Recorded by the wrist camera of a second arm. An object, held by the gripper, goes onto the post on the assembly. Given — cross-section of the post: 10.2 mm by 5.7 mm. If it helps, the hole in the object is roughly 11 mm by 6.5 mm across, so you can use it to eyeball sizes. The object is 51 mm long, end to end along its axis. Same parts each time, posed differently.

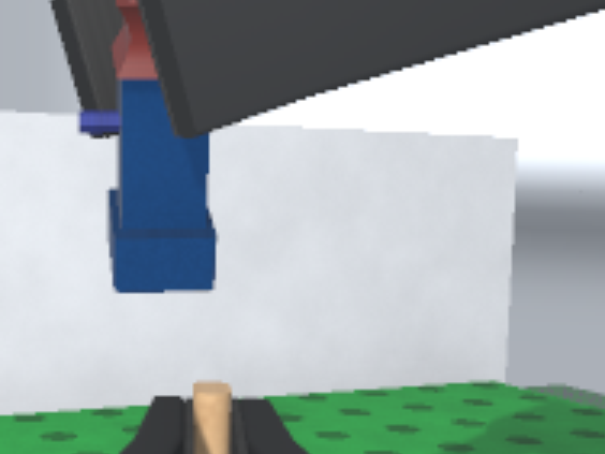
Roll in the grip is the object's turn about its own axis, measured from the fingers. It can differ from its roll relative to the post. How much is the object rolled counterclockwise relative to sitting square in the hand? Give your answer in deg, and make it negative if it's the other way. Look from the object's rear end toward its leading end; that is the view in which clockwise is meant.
-25

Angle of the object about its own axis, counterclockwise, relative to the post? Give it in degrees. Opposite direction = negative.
+6

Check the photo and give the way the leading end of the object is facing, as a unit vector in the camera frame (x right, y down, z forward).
[-0.03, 0.90, 0.44]

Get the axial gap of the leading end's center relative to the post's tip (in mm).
19

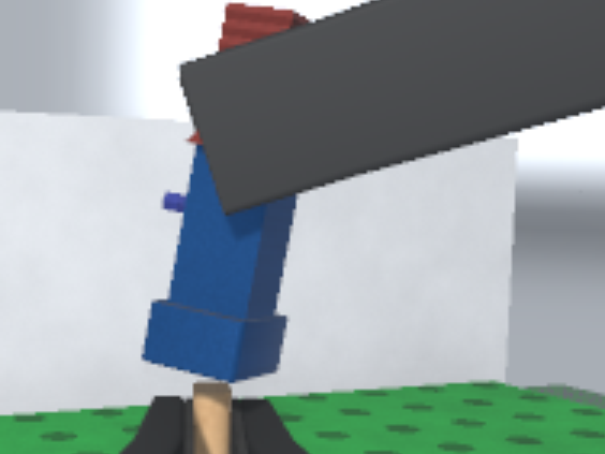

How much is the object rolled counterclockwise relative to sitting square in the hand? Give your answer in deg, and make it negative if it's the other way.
-25

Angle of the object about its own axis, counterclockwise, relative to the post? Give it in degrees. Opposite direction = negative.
-25

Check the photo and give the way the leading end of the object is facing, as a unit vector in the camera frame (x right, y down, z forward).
[-0.18, 0.98, 0.09]

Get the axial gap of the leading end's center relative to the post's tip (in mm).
4

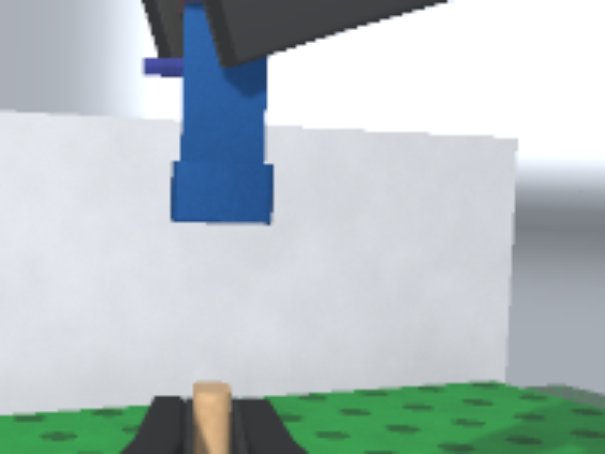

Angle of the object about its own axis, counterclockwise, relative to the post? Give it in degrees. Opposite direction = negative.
0

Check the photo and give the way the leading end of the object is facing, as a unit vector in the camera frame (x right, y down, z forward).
[-0.03, 1.00, 0.09]

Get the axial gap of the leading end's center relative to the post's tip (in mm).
25

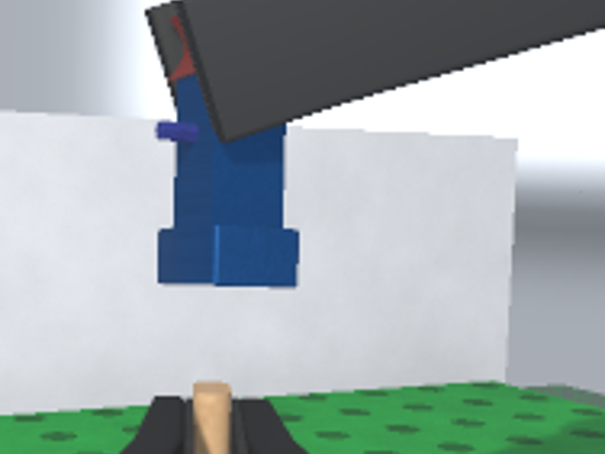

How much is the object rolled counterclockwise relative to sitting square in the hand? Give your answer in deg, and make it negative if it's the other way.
+14

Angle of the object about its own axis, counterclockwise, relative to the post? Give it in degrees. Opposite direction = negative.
+27

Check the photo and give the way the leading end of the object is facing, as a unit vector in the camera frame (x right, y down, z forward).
[-0.03, 1.00, -0.01]

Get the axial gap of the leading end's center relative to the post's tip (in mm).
16

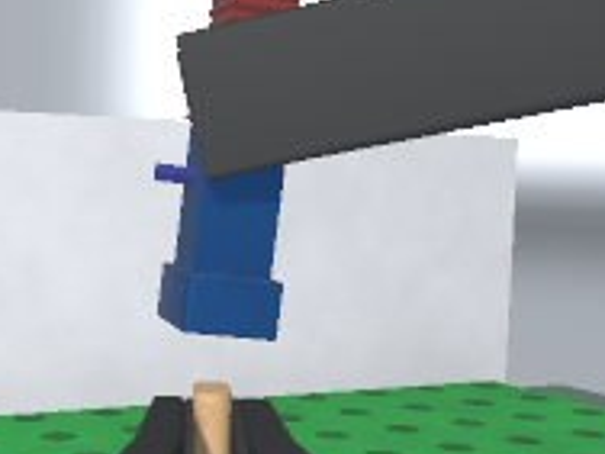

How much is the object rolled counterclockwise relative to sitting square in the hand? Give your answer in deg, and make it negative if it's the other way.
+13

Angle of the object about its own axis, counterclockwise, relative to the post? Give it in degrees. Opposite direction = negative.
+13

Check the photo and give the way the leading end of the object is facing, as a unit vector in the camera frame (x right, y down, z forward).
[-0.12, 0.99, 0.07]

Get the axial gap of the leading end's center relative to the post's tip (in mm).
9

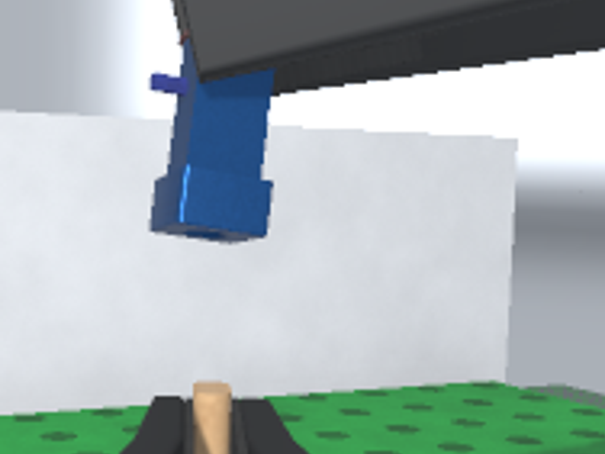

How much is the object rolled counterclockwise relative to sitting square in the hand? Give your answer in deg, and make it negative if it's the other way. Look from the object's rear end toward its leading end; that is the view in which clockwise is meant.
+14

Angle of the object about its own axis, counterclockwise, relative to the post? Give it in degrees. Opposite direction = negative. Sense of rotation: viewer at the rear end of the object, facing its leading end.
+14

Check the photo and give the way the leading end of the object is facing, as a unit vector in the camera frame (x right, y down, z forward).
[-0.12, 0.99, -0.07]

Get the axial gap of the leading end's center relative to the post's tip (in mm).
23

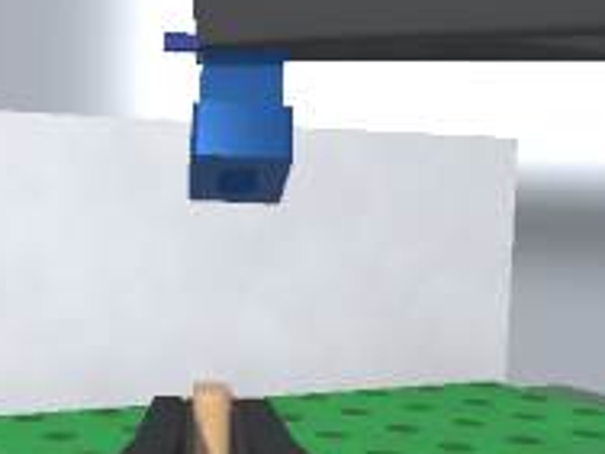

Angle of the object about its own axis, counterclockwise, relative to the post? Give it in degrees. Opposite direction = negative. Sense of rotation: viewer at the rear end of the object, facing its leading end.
0

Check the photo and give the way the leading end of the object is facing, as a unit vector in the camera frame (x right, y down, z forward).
[-0.03, 0.96, -0.28]

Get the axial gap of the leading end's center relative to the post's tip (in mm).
31

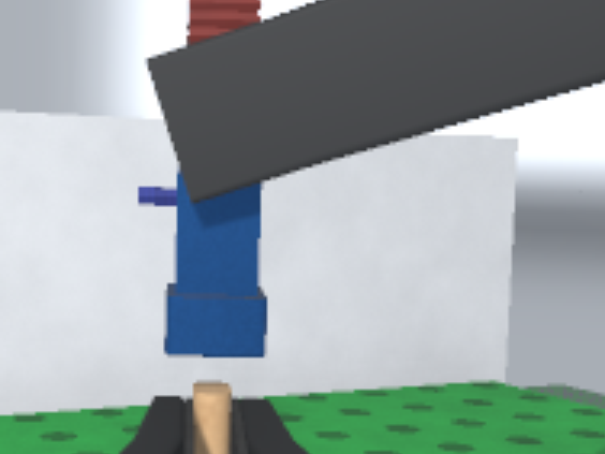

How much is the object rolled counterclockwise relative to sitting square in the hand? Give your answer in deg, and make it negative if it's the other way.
0

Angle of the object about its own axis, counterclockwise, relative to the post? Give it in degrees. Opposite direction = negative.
0

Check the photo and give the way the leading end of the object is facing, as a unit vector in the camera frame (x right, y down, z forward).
[-0.03, 0.99, 0.10]

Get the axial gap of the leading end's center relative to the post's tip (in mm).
6
